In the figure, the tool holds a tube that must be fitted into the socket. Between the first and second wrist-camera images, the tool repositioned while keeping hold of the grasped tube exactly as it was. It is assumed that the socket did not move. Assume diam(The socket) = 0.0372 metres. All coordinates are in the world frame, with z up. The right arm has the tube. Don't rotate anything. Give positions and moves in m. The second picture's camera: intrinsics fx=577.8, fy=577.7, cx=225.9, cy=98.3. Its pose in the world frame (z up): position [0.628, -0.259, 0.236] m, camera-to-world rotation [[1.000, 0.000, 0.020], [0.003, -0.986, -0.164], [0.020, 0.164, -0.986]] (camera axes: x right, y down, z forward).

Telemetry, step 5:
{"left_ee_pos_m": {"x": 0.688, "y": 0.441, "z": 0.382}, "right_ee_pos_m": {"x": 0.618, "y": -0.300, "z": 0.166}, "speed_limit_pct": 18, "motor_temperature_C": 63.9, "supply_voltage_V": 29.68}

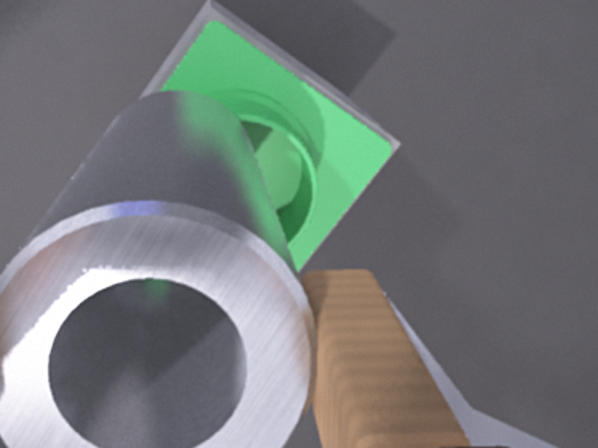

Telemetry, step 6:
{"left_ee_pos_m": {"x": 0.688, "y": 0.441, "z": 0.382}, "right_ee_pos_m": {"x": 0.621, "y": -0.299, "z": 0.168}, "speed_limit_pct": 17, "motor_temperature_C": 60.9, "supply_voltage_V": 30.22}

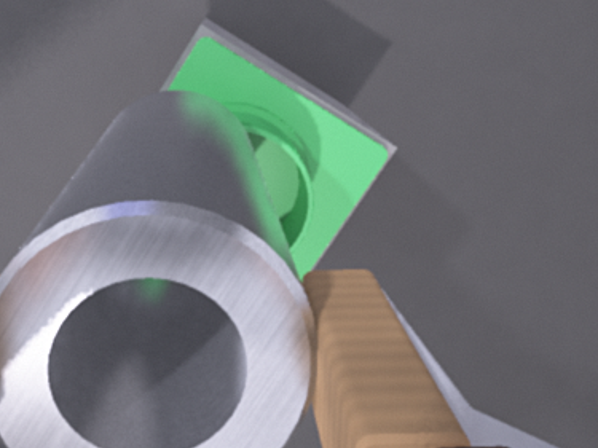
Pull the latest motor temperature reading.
60.9 C
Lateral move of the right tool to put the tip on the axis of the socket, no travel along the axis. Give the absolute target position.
{"x": 0.635, "y": -0.311, "z": 0.168}
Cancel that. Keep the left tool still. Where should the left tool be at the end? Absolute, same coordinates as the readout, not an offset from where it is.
{"x": 0.688, "y": 0.441, "z": 0.382}
